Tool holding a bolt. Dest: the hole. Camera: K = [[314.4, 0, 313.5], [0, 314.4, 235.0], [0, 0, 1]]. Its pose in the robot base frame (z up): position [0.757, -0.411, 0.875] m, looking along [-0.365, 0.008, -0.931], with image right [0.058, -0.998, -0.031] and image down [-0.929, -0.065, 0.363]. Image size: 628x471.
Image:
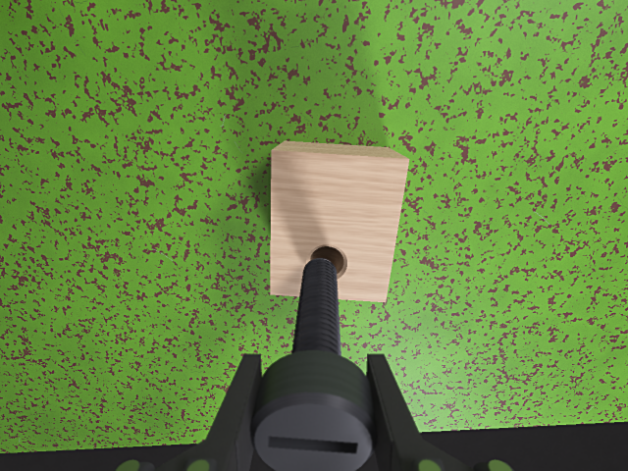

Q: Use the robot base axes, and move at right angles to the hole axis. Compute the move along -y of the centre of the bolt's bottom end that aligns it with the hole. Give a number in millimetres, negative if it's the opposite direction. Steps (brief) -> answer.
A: Move right ≈ 4.1 mm, along [0.06, -1.00, 0.00]
Move to the far side ≈ -2.2 mm, along [-1.00, -0.06, 0.00]
y: 4.1 × -1.0 + -2.2 × -0.06 = -4.0 mm
Answer: 4.0

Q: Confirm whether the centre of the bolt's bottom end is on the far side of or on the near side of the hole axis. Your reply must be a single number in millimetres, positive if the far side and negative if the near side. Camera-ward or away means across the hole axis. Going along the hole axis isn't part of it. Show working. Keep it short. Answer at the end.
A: Tip at (319, 272), hole at (326, 263)
Gap along the axis ≈ 6.9 mm
Pushed straight in, it lands at (319, 266)
Its miss has a component of 3.3 px to the far side
Scale that way ≈ 1.5 px/mm
Offset = 3.3 / 1.5 = 2.2 mm
Answer: 2.2

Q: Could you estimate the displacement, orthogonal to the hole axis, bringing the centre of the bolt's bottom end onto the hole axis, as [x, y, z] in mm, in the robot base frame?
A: [2.5, -4.0, 0.0]

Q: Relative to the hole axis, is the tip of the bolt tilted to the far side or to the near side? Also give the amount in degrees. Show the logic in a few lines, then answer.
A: If it were straight, the bolt would be seen about 28° from end-on
It's seen about 30° from end-on
Its tail end leans 30 - 28 = 2° to the far side, so its tip points to the near side
Answer: 2 deg to the near side

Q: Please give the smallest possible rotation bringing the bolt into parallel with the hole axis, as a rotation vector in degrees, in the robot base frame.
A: [0, 2, 0]

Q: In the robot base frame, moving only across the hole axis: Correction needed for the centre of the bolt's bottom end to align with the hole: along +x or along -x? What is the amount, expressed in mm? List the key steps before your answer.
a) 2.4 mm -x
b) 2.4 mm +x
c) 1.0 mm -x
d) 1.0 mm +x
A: Move right ≈ 4.1 mm, along [0.06, -1.00, 0.00]
Move to the far side ≈ -2.2 mm, along [-1.00, -0.06, 0.00]
x: 4.1 × 0.06 + -2.2 × -1.0 = 2.4 mm
Answer: b

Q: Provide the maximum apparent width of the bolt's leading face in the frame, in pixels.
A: 31

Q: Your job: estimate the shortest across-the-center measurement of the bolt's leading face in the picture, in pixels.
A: 27

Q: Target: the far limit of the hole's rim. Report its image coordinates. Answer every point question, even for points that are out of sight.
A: (326, 278)

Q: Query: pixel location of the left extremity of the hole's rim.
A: (309, 263)

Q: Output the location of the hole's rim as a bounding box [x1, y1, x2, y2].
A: [309, 247, 344, 278]

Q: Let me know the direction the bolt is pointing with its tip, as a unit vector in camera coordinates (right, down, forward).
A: [0.04, -0.40, 0.92]

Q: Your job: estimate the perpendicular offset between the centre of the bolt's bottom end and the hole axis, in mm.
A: 4.7
